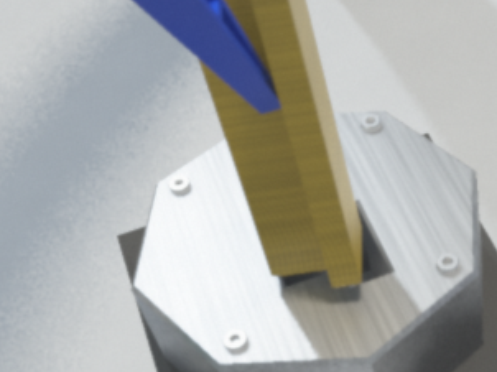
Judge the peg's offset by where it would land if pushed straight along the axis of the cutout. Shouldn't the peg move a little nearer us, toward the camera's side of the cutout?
No
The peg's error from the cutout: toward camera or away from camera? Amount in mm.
Toward camera, 5.2 mm.
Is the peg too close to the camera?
Yes.
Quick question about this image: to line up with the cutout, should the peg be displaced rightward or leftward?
It should be displaced rightward.
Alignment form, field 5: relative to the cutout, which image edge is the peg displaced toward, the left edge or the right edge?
Left edge
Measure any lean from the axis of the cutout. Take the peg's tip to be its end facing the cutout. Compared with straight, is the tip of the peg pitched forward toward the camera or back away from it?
The tip is pitched forward toward the camera.
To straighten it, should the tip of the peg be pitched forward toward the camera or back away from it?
The tip should be pitched back away from the camera.
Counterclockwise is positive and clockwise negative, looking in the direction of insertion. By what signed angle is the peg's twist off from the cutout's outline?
-18°
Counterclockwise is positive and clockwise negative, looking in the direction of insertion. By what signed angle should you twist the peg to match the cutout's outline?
+18°
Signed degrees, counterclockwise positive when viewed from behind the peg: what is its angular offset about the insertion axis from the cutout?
-18
